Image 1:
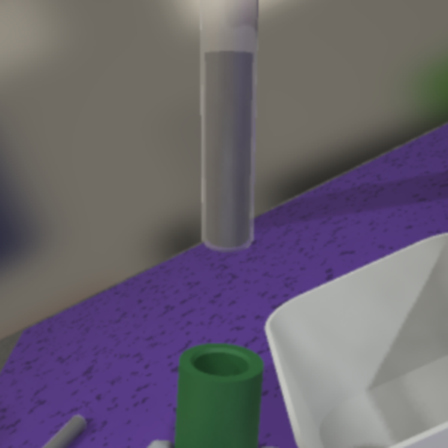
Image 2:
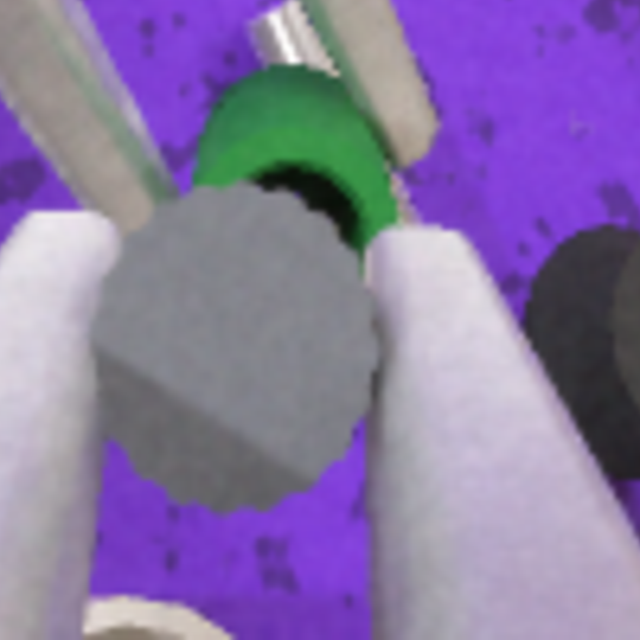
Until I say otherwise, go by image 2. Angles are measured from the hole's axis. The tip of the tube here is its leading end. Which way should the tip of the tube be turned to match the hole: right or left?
Left
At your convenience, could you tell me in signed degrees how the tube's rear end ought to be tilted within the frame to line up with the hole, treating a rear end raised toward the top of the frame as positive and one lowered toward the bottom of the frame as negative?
-11°
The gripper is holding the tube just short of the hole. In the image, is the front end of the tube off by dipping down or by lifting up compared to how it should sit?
down
